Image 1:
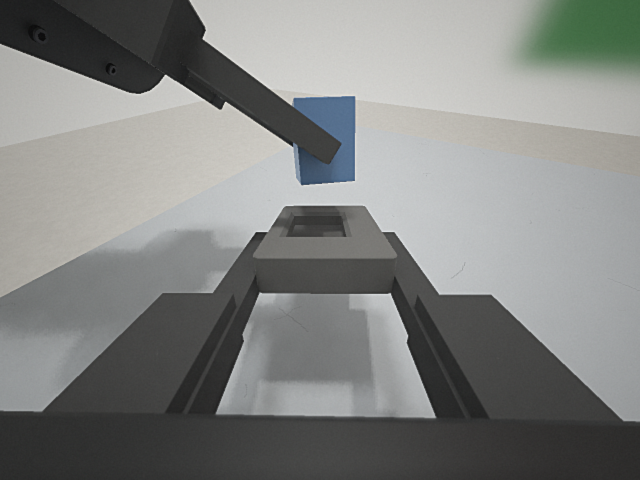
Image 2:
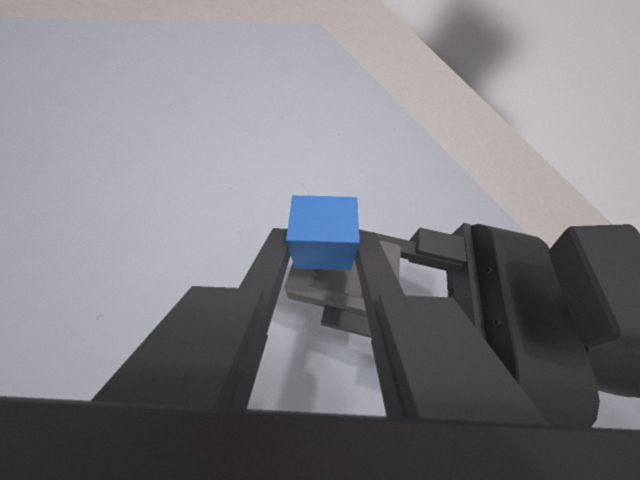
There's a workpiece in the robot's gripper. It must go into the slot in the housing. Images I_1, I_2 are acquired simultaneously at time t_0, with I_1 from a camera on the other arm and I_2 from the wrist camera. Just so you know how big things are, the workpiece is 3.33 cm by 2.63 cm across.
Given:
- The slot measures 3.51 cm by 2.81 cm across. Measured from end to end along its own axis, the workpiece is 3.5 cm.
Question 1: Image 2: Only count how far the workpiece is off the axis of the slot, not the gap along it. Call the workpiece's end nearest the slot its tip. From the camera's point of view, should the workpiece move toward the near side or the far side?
Toward the near side.
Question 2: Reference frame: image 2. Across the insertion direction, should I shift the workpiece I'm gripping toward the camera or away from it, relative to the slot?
I should shift it toward the camera.
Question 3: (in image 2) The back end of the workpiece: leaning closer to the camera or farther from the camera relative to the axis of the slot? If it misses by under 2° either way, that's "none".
closer
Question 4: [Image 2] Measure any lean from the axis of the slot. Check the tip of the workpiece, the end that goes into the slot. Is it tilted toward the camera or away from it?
Away from it
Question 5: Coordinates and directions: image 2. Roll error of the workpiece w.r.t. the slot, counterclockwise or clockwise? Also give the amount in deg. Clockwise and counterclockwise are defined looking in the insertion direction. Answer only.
counterclockwise, 11°
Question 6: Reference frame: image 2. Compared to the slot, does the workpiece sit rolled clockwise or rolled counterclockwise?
counterclockwise
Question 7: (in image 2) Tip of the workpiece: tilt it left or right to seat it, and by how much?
Left by 2°
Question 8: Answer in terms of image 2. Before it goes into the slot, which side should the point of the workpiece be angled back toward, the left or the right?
It should be angled back toward the left.
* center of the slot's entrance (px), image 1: (316, 222)
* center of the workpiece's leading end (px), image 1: (322, 179)
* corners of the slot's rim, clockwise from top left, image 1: (294, 212), (341, 212), (347, 235), (284, 235)
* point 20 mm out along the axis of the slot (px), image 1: (316, 183)
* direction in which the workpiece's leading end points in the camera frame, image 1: [0.06, 0.93, 0.37]
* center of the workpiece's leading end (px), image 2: (323, 249)
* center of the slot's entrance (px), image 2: (342, 270)
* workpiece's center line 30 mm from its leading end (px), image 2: (323, 223)
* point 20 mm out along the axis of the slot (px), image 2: (345, 258)
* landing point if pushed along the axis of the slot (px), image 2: (322, 262)
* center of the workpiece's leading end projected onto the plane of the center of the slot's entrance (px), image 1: (322, 214)
